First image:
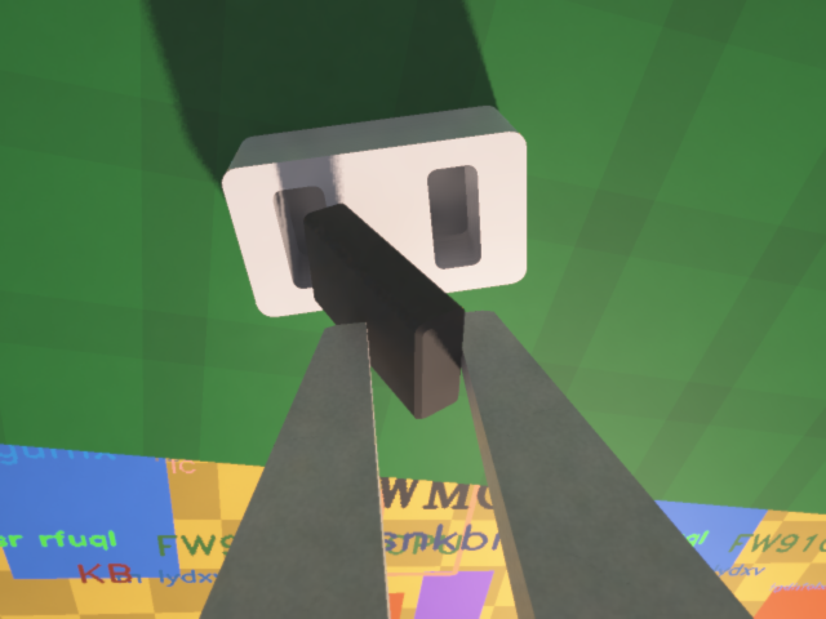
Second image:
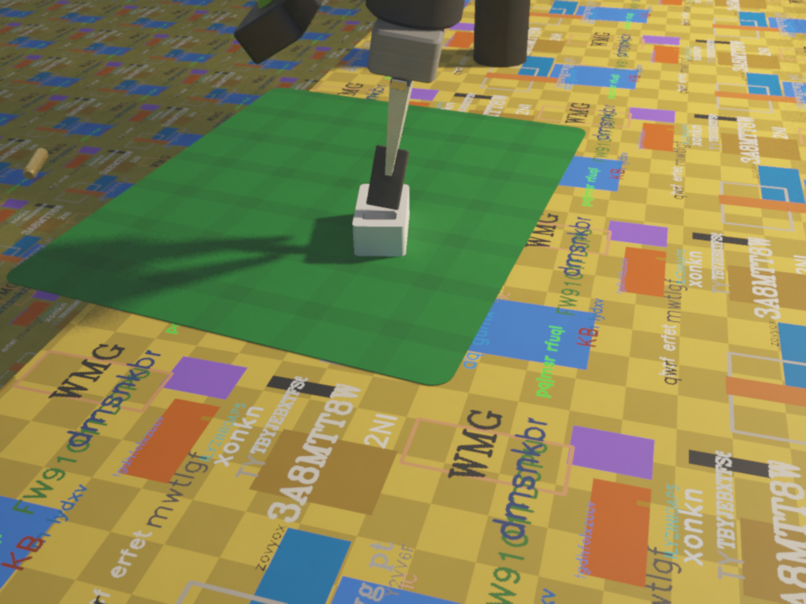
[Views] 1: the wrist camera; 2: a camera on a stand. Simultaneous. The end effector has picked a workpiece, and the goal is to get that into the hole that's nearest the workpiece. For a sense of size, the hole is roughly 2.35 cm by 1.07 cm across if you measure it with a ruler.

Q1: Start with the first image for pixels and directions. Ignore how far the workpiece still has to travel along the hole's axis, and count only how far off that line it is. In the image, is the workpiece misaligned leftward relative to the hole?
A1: No
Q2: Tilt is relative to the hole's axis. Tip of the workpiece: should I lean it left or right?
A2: Right.
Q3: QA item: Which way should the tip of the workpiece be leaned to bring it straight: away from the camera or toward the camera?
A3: The tip should be leaned 3° away from the camera.
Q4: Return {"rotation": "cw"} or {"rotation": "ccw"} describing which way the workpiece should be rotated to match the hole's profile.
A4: {"rotation": "ccw"}
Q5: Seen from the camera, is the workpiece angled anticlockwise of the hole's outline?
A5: No
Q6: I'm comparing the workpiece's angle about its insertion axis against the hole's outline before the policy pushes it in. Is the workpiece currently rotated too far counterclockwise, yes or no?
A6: No.
